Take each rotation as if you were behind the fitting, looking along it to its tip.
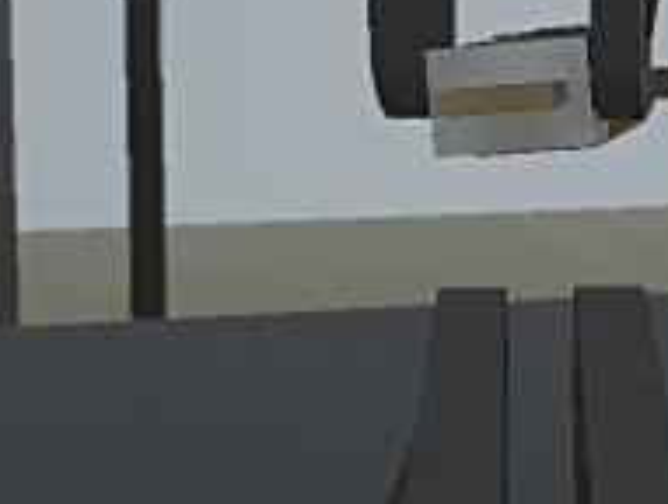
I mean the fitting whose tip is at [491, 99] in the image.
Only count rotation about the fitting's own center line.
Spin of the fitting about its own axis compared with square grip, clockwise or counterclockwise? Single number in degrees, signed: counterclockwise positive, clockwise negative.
-5
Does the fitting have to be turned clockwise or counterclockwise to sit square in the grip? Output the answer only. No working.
counterclockwise
